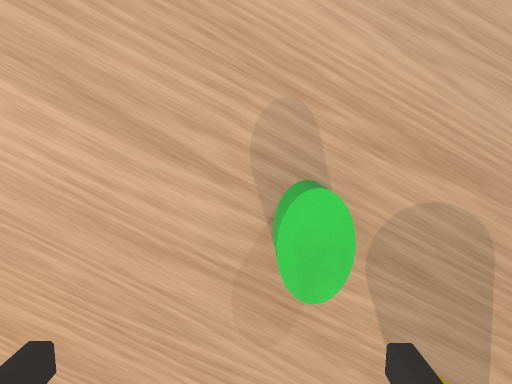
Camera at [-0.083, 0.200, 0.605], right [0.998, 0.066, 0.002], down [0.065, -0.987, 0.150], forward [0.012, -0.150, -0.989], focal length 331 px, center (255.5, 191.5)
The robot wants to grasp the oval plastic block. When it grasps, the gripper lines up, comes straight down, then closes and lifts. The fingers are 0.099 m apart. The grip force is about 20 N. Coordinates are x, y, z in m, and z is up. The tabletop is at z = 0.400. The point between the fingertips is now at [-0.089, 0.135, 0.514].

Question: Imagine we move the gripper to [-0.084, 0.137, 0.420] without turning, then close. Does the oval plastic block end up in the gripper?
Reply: No.
